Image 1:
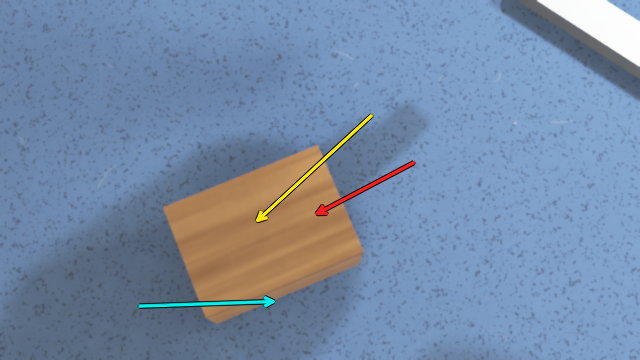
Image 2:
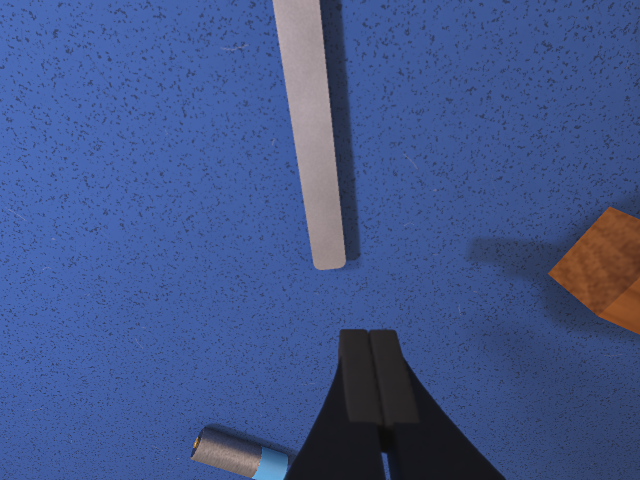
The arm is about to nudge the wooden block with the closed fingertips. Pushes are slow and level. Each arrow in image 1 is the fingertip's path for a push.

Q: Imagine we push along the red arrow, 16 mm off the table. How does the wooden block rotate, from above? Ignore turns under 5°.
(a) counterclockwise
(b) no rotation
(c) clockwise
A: b
